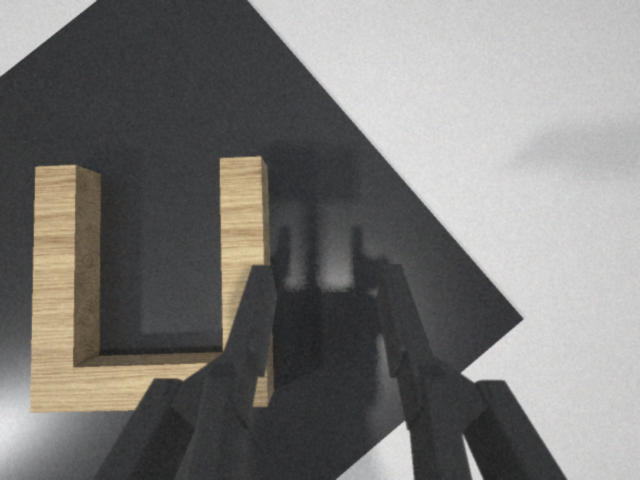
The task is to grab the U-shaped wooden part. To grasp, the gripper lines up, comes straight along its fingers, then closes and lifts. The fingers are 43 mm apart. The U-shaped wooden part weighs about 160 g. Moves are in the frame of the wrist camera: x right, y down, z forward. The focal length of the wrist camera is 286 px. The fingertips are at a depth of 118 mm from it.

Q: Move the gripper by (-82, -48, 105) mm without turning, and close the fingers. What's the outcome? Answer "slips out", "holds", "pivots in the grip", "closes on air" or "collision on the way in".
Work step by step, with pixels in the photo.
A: Open fingertips: (190, 200) and (245, 200)
Their height above the table: -7 mm
Way in: a finger hits the U-shaped wooden part at (235, 255).
Answer: collision on the way in

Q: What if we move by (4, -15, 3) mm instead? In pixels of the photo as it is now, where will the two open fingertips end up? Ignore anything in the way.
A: (284, 244) and (386, 243)

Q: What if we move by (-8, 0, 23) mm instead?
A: (265, 274) and (352, 274)

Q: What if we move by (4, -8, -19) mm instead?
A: (278, 265) and (403, 265)

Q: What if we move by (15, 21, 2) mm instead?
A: (311, 329) and (414, 330)

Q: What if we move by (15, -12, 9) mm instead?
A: (312, 252) and (409, 251)

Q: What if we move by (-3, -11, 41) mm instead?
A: (280, 250) and (358, 250)

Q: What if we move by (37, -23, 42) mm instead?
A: (352, 228) and (430, 228)
